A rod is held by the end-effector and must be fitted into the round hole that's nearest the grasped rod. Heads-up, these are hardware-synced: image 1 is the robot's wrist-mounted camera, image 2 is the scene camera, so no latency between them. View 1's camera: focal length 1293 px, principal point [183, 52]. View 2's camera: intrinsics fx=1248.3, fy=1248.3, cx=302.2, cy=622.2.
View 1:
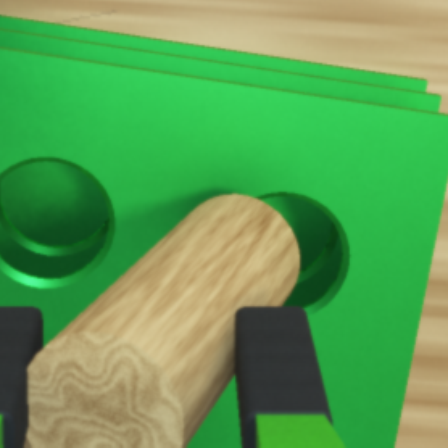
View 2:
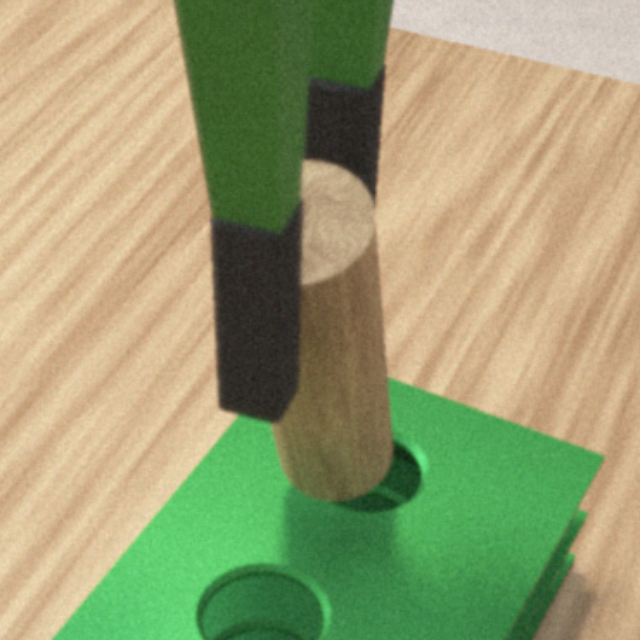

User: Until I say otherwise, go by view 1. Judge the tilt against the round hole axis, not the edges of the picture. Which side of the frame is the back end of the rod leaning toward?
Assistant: Left

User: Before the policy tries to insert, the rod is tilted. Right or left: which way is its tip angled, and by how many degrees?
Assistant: Right, 17.0 degrees

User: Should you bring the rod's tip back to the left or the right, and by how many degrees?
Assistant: The left, 17.0°

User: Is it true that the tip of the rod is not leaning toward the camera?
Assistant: Yes

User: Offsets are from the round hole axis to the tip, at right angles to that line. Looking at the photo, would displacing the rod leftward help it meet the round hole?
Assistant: No

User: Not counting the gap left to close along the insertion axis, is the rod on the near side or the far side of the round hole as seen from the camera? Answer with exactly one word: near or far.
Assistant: near

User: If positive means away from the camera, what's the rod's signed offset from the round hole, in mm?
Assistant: -5.3 mm

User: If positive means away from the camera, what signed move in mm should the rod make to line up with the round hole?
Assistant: +5.3 mm
